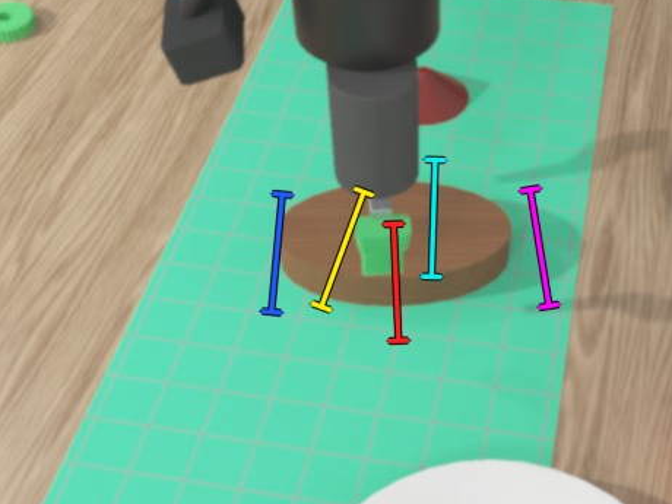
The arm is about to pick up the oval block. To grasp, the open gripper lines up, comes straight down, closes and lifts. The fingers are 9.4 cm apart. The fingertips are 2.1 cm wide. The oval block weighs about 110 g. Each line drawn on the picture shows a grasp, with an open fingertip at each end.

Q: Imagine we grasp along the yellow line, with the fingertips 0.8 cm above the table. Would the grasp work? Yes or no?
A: Yes
